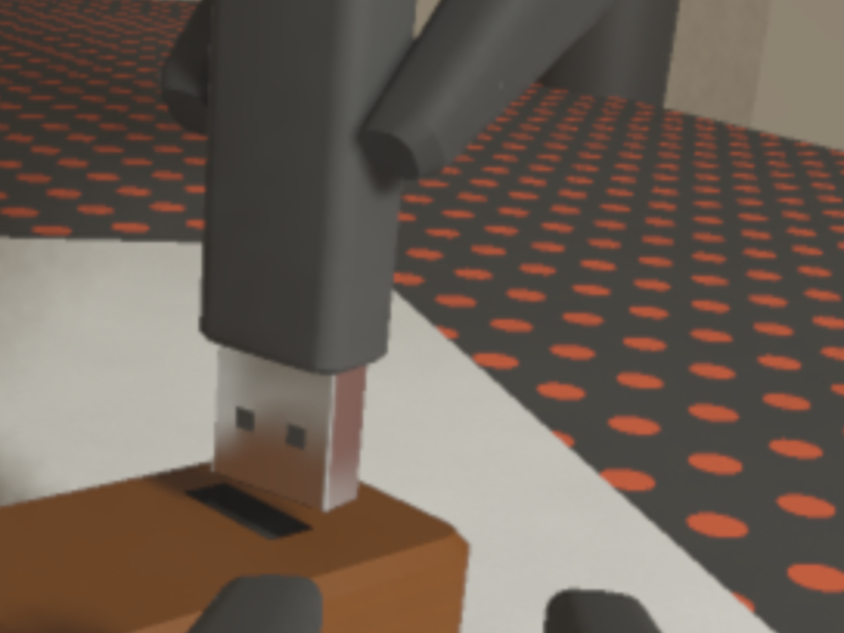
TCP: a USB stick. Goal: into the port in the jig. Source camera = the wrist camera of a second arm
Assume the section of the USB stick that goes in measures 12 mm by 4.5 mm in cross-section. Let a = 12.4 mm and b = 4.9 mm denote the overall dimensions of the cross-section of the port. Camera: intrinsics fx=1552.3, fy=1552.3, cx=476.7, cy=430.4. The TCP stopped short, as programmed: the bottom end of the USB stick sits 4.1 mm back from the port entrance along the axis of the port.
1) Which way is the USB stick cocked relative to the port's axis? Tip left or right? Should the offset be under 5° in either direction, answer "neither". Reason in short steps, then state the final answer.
Tip at [284, 486]
30 mm back along its center line: [306, 122]
If it were straight, that would be at [309, 121]
The difference has a component of 3.6 px left
At about 13.19 px/mm, that's 3.6 / 13.19 = 0.3 mm
Its top leans asin(0.3 / 30) = 1° that way, so its tip points right
=> neither
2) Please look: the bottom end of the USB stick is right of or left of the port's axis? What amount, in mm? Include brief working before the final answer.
Tip at [284, 486], port at [247, 510]
Gap along the axis ≈ 4.1 mm
Pushed straight in, it lands at [280, 532]
Its miss has a component of 34.7 px right
Scale that way ≈ 11.9 px/mm
Offset = 34.7 / 11.9 = 2.9 mm
=> right, 2.9 mm
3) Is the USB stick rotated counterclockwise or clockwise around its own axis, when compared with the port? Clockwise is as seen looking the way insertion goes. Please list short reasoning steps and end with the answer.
Across its tip, its midline runs from [228, 466] to [341, 506]
Matched to the port, that would run from [239, 463] to [331, 510]
So it's rolled about 12° counterclockwise
=> counterclockwise
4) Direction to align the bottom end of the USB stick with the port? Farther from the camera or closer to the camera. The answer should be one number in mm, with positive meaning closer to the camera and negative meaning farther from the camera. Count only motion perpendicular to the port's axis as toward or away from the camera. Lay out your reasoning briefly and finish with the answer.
Tip at [284, 486], port at [247, 510]
Gap along the axis ≈ 4.1 mm
Pushed straight in, it lands at [280, 532]
Its miss has a component of 19.9 px closer to the camera
Scale that way ≈ 4.57 px/mm
Offset = 19.9 / 4.57 = 4.4 mm
=> -4.4
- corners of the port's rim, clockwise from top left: [180, 492], [226, 481], [316, 528], [270, 541]
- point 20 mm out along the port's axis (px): [261, 284]
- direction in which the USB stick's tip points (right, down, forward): [-0.10, 0.94, 0.34]
